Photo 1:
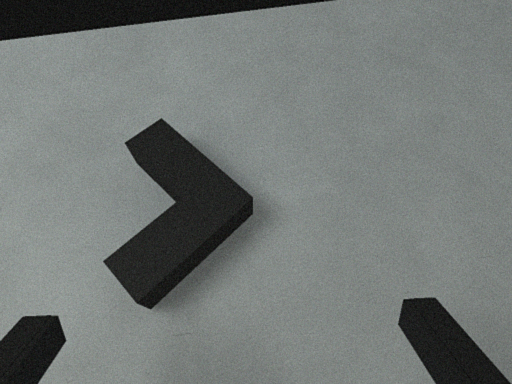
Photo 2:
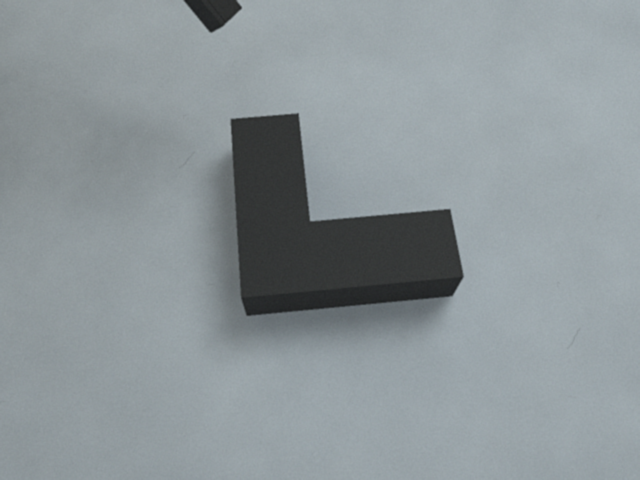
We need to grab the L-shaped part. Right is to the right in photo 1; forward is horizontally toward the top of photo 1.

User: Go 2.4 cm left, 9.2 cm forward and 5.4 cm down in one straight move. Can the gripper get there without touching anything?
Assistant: No.
